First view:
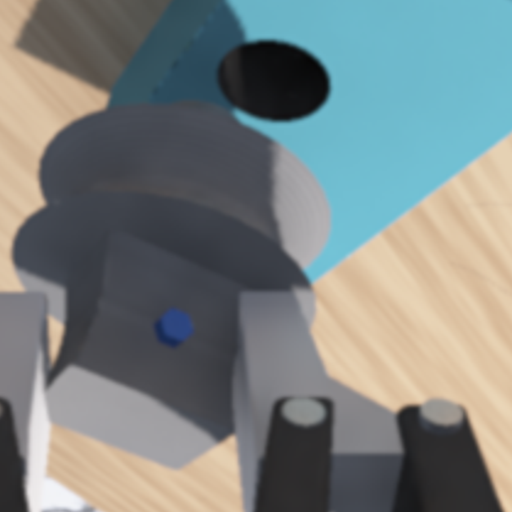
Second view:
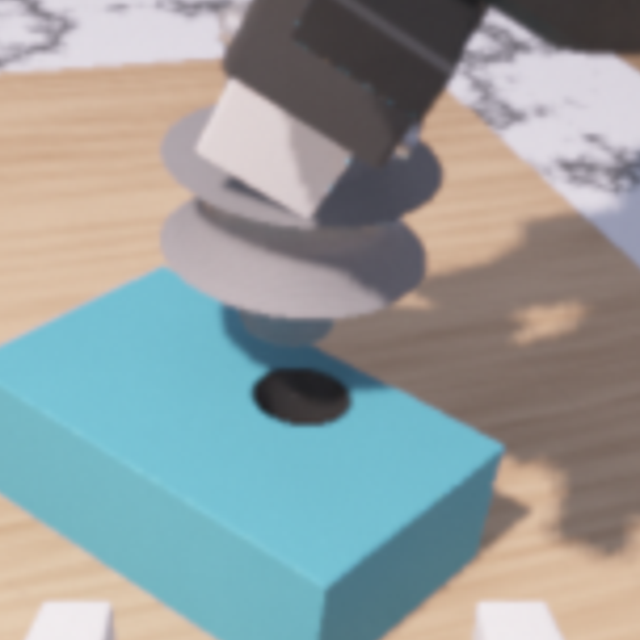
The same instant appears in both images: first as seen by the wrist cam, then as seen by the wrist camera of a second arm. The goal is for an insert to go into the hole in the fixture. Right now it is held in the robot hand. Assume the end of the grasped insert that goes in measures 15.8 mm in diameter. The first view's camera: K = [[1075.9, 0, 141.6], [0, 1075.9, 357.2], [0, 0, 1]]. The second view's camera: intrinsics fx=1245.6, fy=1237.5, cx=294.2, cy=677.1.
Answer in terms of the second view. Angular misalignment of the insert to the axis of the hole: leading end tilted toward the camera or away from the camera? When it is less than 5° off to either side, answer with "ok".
ok
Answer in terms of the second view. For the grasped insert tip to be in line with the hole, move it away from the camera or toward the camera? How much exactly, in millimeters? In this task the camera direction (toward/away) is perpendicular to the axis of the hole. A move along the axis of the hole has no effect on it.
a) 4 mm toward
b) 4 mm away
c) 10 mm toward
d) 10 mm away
c
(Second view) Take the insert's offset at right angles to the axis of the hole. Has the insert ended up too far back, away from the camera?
Yes
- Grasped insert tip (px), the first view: (200, 135)
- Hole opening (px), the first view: (273, 82)
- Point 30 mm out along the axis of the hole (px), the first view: (237, 246)
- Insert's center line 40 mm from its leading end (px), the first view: (142, 365)
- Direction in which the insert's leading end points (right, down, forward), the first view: [0.22, -0.86, 0.47]
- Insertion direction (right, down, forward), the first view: [0.22, -0.86, 0.47]
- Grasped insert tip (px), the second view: (287, 321)
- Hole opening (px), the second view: (301, 396)
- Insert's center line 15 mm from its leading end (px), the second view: (295, 237)
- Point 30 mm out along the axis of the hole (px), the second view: (320, 227)
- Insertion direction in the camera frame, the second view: [-0.09, 0.67, 0.73]
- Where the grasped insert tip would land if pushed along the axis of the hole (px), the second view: (283, 359)
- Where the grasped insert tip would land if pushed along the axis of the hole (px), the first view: (209, 98)
